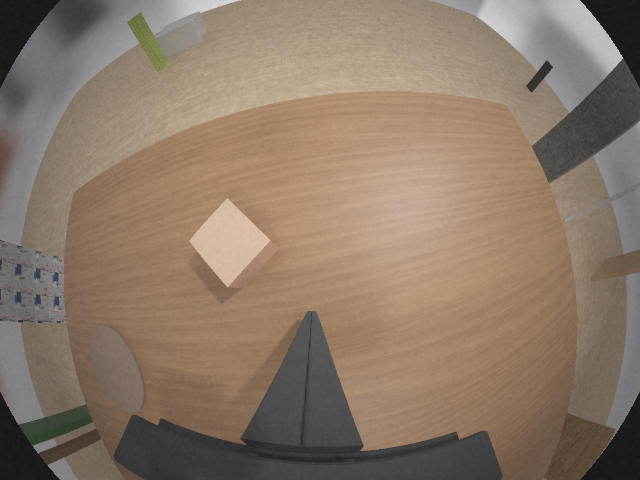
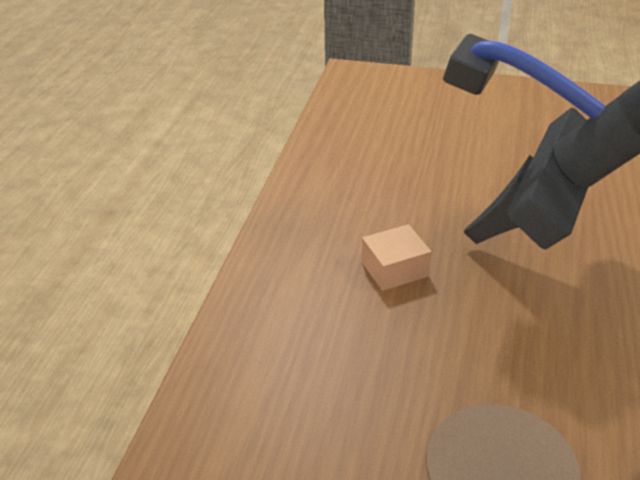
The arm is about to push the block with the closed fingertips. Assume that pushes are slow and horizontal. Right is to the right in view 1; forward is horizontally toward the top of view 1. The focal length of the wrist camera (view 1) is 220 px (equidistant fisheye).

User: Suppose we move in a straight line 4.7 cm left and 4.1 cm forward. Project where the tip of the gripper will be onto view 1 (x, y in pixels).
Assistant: (247, 259)

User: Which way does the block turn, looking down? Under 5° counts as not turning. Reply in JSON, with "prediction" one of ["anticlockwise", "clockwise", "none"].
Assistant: {"prediction": "none"}

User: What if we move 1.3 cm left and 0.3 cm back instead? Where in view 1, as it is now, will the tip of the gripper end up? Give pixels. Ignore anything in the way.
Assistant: (293, 322)

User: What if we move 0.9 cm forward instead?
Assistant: (312, 306)

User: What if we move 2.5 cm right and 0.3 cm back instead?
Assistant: (348, 323)
